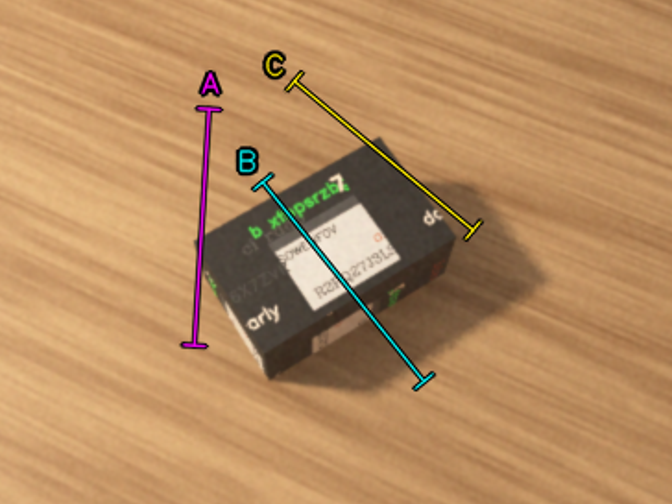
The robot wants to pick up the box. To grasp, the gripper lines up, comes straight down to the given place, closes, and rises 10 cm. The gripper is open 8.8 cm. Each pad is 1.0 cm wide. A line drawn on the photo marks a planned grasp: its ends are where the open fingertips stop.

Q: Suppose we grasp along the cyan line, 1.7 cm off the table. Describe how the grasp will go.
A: It's held firmly, and lifts cleanly.
